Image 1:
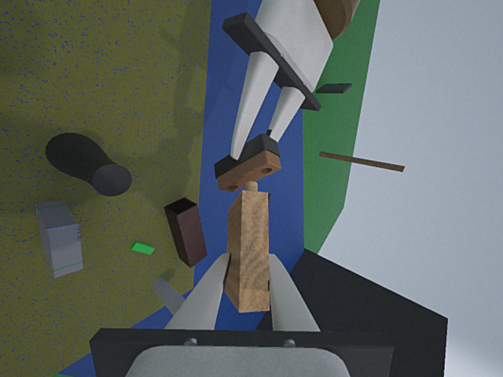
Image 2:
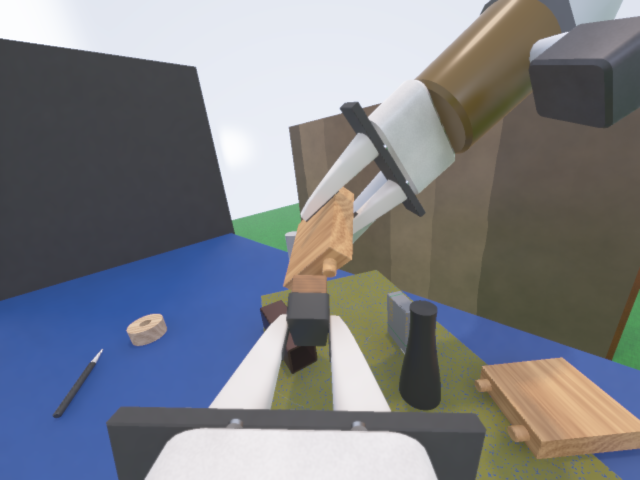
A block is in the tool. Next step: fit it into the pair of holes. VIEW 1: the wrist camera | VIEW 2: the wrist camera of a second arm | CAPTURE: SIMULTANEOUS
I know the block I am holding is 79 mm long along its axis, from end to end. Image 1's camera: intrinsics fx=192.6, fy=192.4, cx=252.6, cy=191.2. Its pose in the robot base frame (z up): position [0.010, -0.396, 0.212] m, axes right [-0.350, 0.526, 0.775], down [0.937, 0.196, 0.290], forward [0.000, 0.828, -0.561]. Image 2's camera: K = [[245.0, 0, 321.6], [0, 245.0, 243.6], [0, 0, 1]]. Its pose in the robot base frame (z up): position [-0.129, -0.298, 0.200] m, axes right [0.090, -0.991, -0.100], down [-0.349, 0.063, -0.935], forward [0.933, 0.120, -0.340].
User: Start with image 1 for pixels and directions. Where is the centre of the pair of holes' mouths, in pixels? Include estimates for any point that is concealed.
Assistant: (248, 179)
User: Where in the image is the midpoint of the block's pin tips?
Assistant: (245, 190)
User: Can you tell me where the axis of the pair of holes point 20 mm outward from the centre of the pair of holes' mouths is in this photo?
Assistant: (251, 203)
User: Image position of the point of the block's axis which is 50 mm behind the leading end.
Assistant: (243, 255)
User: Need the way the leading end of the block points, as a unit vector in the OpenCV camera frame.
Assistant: [0.01, -0.95, 0.30]
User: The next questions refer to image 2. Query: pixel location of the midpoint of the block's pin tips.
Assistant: (312, 286)
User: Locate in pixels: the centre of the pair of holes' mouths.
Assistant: (311, 295)
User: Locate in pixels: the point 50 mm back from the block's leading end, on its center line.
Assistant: (320, 233)
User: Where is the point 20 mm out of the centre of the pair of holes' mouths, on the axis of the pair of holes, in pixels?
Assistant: (312, 267)
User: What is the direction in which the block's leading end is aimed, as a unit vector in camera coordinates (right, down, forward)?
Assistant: [-0.11, 0.73, -0.68]
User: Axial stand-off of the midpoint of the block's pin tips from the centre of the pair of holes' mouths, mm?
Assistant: 7.9 mm
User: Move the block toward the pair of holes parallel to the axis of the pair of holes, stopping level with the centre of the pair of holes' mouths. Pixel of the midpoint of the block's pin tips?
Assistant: (311, 297)
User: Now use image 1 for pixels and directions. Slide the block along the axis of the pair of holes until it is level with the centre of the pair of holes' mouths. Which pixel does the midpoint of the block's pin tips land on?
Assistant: (243, 181)
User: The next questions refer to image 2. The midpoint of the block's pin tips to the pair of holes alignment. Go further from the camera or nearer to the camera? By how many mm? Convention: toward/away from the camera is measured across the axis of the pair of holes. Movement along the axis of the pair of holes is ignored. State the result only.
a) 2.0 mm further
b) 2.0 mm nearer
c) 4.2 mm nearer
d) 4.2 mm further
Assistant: c
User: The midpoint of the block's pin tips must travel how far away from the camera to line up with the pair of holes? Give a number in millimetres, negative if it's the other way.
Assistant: -4.2
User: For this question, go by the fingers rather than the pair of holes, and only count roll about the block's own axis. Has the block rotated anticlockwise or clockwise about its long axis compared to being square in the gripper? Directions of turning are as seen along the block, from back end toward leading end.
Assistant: clockwise
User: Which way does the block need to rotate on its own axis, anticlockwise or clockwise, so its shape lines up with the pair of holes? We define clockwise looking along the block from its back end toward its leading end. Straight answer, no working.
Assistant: clockwise
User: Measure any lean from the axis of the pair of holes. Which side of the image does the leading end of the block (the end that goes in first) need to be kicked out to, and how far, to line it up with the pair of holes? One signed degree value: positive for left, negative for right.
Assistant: -6°
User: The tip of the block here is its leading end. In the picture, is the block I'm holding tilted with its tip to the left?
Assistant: Yes
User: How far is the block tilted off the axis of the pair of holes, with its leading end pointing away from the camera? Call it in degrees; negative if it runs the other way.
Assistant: -8
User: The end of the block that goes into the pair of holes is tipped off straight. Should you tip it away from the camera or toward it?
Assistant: away
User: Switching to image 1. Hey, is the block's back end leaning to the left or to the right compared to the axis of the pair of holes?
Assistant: left
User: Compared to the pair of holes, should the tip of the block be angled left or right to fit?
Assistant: Left.
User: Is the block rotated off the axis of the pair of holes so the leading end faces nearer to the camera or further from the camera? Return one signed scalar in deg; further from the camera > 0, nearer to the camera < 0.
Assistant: -1
